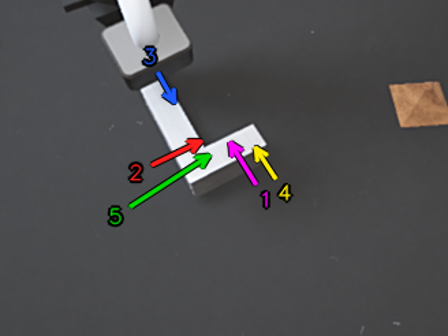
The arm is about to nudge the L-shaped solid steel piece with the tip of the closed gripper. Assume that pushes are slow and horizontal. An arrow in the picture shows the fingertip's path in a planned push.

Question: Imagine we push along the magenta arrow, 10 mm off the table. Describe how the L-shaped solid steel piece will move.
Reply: It slides, and turns counterclockwise by about 15° (seen from above).

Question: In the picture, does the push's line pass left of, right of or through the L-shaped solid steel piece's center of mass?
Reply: Right of it

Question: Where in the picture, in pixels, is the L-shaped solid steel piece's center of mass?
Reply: (194, 139)

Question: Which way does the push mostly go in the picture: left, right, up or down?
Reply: up

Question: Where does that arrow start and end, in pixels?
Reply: From (255, 183) to (230, 143)
